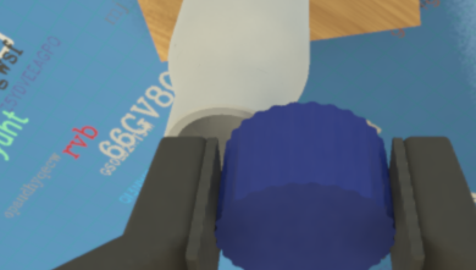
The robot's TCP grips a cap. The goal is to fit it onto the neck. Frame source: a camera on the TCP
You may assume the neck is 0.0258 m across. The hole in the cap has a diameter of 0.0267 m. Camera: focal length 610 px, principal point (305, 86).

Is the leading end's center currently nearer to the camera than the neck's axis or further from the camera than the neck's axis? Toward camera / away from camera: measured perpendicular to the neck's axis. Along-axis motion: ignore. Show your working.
Leading end at (305, 158), neck at (225, 153)
Gap along the axis ≈ 4.2 mm
Pushed straight on, it lands at (305, 144)
Its miss has a component of 15.1 px nearer to the camera
Scale that way ≈ 3.58 px/mm
Offset = 15.1 / 3.58 = 4.2 mm
So: Nearer
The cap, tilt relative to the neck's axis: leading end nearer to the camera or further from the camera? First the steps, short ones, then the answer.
If it were straight, the cap would be seen about 44° from end-on
It's seen about 50° from end-on
Its tail end leans 50 - 44 = 6° further from the camera, so its leading end points nearer to the camera
So: Nearer
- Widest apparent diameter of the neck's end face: 121 px
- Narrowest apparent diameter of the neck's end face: 87 px
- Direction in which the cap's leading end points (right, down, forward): [0.00, -0.68, 0.73]
